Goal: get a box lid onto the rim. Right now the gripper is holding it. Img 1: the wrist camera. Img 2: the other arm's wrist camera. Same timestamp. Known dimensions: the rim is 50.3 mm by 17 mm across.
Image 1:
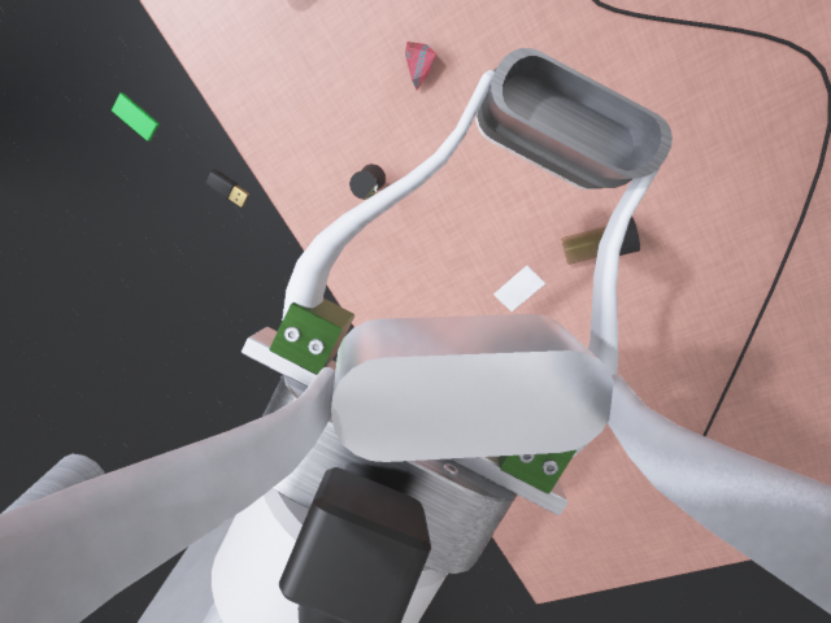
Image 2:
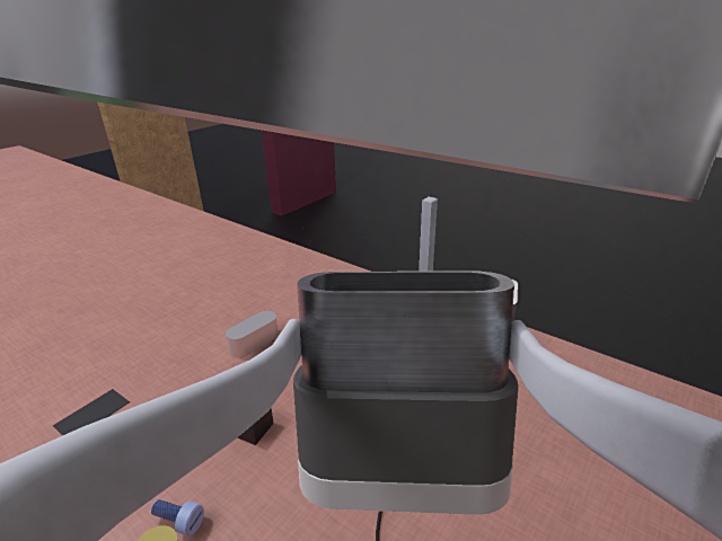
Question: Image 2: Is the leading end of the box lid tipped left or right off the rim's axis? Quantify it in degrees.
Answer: 11° left
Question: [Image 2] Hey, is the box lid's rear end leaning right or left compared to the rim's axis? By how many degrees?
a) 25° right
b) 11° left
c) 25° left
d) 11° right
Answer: d
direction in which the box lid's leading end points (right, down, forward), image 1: [-0.08, -0.31, 0.95]
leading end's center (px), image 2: x=403, y=150
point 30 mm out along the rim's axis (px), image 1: x=613, y=93
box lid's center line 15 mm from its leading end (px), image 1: x=468, y=388
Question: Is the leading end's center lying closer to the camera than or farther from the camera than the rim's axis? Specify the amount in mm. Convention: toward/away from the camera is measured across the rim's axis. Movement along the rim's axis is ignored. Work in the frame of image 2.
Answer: 66 mm closer
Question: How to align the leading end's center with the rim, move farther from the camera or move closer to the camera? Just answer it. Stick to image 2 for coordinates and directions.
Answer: farther
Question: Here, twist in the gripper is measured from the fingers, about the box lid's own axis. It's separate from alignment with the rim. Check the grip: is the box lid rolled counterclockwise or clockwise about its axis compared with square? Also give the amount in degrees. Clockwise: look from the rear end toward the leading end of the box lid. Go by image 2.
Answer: 0°
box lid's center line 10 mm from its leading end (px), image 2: x=430, y=12
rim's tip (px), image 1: x=581, y=114
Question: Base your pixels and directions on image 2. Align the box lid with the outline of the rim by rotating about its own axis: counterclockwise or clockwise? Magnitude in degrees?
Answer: 27° clockwise
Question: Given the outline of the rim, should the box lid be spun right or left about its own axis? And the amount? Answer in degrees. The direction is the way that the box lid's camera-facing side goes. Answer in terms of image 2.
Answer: 27° left
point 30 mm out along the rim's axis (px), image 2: x=403, y=149
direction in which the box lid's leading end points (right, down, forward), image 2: [-0.17, 0.94, 0.29]
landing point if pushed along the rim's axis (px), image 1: x=457, y=327
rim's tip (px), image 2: x=403, y=281
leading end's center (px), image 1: x=456, y=360
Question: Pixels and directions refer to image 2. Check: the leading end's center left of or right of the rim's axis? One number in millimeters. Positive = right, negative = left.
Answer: 0
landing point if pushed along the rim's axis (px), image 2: x=402, y=477
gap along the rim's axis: 31 mm
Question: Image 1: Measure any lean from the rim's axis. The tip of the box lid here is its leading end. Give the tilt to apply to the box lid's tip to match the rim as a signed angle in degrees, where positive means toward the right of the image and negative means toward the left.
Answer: +10°
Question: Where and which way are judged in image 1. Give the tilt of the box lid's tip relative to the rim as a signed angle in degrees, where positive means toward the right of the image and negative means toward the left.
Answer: -10°
